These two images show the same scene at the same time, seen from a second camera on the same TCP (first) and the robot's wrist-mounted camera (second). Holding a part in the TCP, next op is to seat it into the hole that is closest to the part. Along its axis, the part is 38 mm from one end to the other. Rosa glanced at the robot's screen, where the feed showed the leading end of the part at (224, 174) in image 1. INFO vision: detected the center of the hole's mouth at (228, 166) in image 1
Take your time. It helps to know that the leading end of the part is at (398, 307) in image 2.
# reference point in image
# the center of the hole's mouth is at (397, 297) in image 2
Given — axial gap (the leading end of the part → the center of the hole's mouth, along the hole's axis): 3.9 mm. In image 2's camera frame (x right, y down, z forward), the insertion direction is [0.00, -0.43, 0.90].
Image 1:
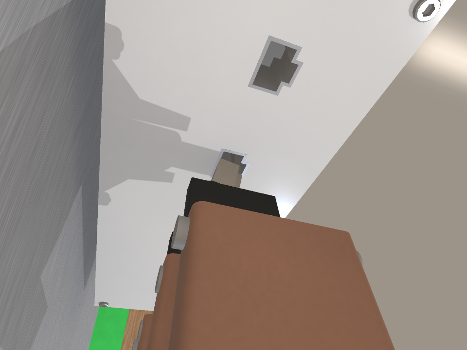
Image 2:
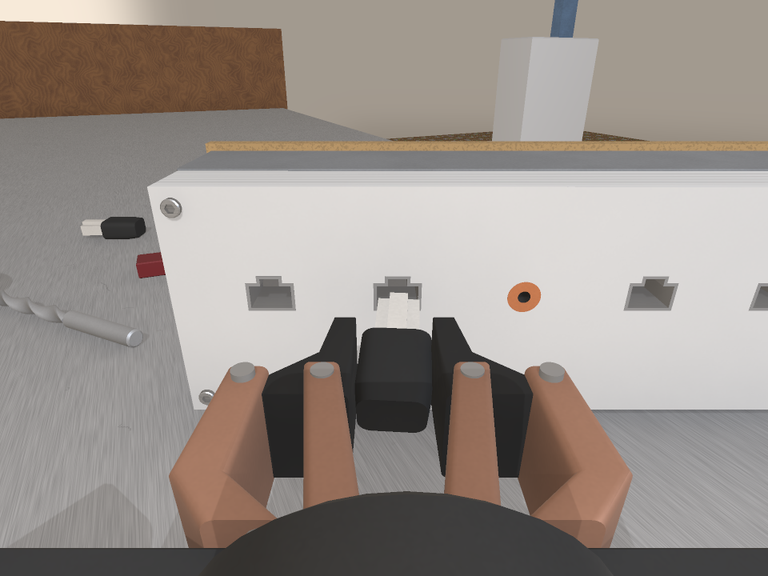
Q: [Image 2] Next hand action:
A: Swing the part's rear end 5° to the right and 13° nearer to the camera, pivoting on its leading end. Move the part 1 mm nearer to the camera. Then slide it straight in.
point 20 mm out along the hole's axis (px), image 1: (229, 213)
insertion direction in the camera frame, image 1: [-0.03, -0.71, 0.70]
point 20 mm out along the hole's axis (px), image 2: (399, 332)
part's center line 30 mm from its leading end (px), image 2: (393, 389)
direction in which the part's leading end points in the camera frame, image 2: [0.07, -0.62, 0.78]
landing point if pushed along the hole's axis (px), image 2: (398, 301)
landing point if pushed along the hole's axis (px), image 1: (224, 166)
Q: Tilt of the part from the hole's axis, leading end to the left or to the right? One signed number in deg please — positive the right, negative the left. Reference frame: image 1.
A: 11
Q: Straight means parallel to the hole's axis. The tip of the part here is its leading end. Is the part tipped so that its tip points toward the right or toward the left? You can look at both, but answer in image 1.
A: Its tip points toward the right.
